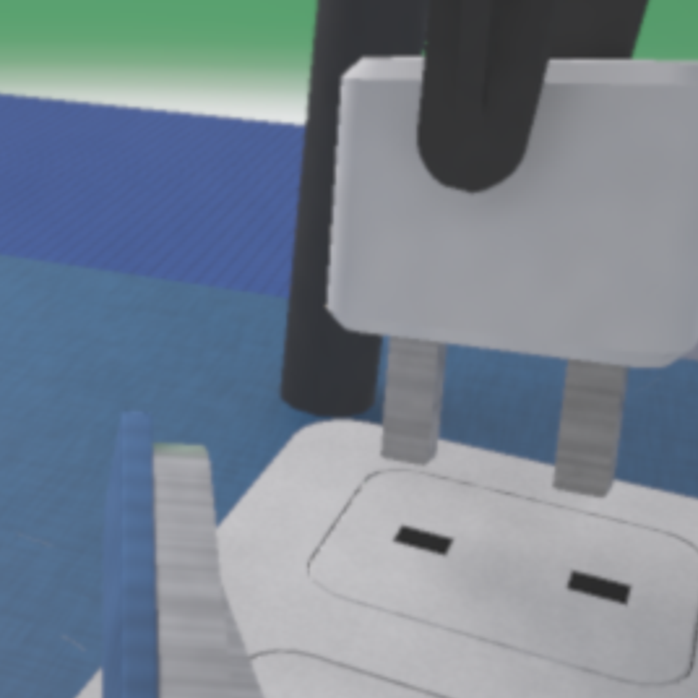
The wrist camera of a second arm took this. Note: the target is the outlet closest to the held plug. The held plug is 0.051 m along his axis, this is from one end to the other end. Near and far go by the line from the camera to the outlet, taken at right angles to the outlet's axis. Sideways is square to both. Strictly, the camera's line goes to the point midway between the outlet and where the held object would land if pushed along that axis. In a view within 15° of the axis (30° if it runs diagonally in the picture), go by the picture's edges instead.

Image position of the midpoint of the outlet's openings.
(508, 562)
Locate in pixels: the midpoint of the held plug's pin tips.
(492, 474)
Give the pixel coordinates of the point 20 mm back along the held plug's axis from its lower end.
(508, 322)
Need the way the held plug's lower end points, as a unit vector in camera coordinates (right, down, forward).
[0.00, 0.96, 0.29]
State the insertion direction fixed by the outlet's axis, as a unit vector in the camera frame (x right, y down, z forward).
[0.00, 0.89, 0.46]
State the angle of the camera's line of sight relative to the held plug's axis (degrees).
72
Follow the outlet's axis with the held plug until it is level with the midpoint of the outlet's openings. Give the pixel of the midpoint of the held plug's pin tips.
(479, 539)
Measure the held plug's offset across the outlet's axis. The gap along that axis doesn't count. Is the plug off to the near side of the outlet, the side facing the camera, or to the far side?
far
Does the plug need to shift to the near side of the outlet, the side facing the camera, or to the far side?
near
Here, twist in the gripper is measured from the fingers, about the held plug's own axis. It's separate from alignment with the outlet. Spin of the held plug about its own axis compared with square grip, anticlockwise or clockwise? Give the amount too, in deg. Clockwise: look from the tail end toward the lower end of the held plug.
10 degrees anticlockwise
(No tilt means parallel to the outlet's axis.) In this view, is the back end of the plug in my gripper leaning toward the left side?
Yes
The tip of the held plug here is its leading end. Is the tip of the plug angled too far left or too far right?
Too far right
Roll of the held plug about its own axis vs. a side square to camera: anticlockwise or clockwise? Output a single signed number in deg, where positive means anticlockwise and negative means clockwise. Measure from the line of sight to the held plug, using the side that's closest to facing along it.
-13
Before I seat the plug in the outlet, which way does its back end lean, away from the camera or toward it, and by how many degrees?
Away from the camera, by 10 degrees.
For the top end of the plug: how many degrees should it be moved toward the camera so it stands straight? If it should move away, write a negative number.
+10°
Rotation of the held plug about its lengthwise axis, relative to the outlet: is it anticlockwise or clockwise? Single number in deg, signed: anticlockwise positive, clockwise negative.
-4
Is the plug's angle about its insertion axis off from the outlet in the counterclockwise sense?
No.
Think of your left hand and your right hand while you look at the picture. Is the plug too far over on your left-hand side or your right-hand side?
It's too far over on the left-hand side.
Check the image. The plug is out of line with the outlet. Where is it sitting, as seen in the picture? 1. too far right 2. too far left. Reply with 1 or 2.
2
